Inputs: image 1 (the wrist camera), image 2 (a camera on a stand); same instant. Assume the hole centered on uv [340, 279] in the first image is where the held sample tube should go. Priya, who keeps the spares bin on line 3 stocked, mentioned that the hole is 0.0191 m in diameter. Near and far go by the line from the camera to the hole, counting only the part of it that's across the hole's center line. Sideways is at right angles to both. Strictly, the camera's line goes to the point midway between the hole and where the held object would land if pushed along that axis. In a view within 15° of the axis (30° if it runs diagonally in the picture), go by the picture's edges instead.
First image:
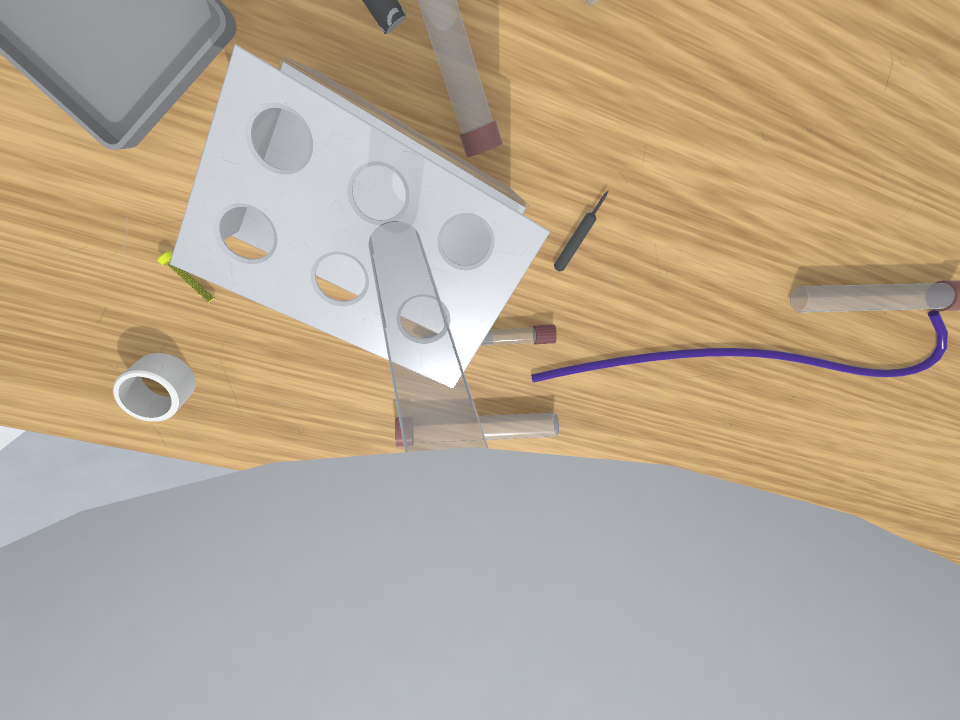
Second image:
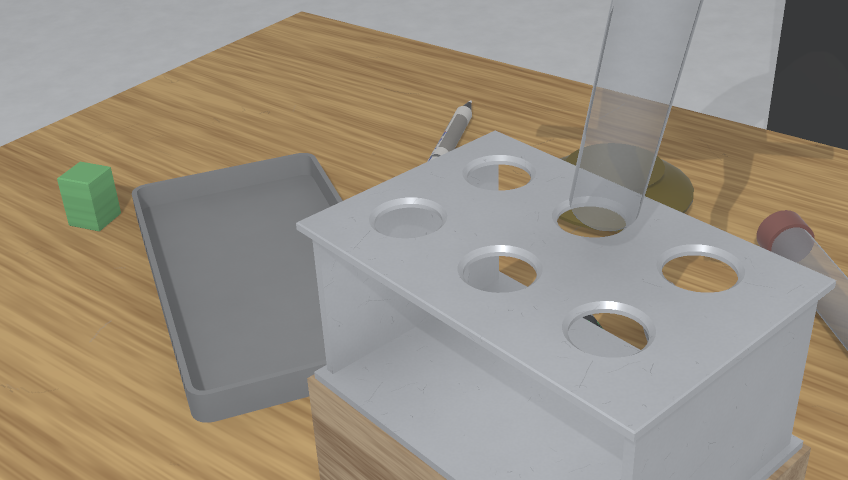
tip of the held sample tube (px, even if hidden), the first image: (394, 243)
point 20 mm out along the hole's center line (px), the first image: (330, 297)
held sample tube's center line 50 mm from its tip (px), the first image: (418, 338)
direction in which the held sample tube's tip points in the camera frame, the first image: [-0.25, -0.70, 0.67]
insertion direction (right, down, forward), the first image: [-0.09, -0.46, 0.88]
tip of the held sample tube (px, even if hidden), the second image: (604, 205)
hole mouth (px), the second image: (499, 268)
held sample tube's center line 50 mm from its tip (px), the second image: (640, 62)
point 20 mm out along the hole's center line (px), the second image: (499, 201)
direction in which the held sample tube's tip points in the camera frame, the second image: [-0.03, 0.60, 0.80]
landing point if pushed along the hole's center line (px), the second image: (601, 246)
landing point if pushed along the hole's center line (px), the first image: (397, 235)
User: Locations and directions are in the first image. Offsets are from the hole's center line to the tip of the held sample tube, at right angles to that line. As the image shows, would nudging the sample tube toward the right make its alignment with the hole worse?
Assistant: Yes
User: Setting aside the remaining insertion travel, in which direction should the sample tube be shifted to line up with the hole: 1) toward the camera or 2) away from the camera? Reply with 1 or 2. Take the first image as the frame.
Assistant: 2
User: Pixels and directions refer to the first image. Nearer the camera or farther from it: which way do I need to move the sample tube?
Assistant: Farther from it.
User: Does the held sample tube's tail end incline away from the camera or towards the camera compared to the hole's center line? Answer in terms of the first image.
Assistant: away
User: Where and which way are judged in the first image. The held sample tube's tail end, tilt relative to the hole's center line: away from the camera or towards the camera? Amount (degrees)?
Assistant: away, 11 degrees
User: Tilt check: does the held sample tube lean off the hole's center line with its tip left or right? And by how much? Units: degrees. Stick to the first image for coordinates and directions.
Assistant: left, 17 degrees
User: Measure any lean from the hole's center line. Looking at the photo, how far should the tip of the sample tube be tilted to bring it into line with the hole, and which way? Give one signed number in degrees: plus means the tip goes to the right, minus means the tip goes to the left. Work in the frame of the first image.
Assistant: 17°
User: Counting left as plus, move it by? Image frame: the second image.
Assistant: 26.1 mm
